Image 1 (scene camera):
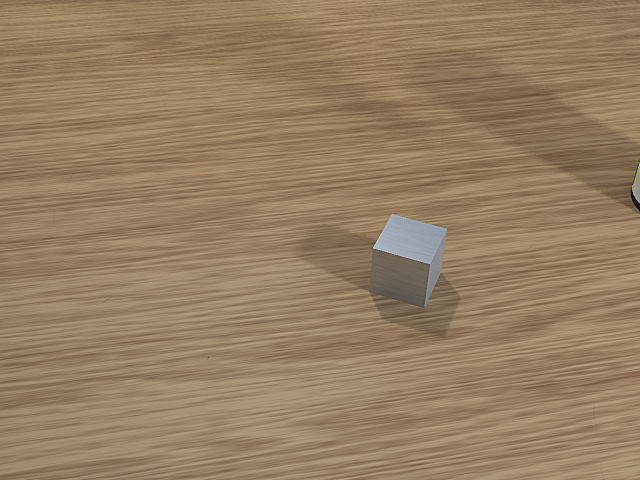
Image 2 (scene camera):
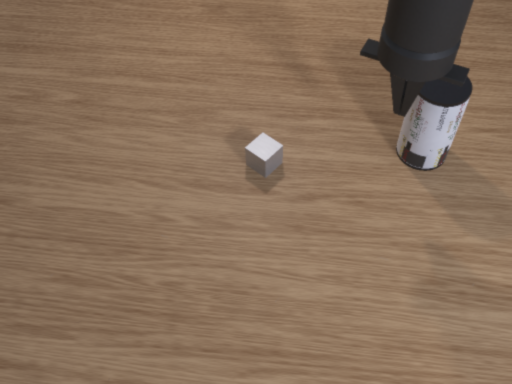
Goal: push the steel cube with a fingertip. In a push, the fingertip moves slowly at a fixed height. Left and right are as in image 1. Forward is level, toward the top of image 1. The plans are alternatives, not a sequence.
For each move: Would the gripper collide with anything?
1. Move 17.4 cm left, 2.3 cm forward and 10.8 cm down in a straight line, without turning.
No.
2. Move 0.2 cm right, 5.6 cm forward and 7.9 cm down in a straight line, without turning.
Yes.
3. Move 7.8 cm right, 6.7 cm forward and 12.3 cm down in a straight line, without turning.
Yes.
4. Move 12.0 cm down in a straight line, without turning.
Yes.
